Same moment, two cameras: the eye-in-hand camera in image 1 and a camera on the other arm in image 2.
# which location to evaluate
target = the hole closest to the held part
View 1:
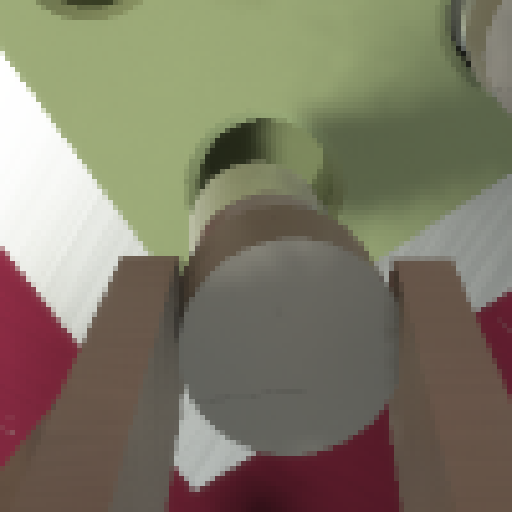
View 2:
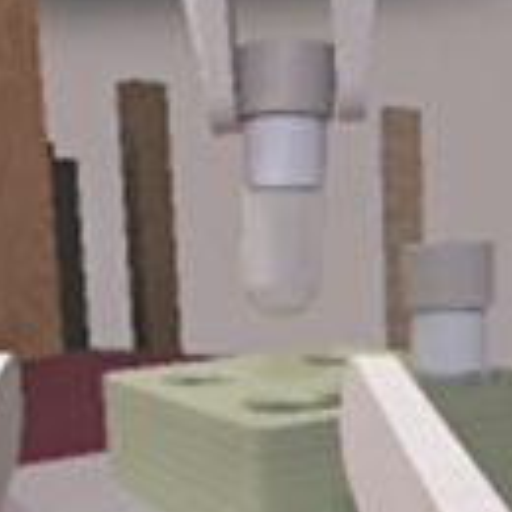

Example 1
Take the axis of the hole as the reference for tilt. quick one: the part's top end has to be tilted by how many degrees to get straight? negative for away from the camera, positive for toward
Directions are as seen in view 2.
+3°
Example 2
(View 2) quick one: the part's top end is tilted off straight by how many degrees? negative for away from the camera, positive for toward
-3°
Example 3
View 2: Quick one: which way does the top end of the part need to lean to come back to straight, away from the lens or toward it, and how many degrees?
Toward the lens, 3°
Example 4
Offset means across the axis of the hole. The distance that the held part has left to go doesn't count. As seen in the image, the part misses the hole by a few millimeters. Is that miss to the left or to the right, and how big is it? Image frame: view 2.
To the left, 1.6 mm
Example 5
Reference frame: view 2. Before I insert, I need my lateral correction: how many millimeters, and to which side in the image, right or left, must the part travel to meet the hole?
1.6 mm, right
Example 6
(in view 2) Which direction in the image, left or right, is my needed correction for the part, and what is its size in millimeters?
Right, 1.6 mm
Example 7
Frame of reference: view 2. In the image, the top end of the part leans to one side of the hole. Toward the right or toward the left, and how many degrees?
Toward the right, 4°
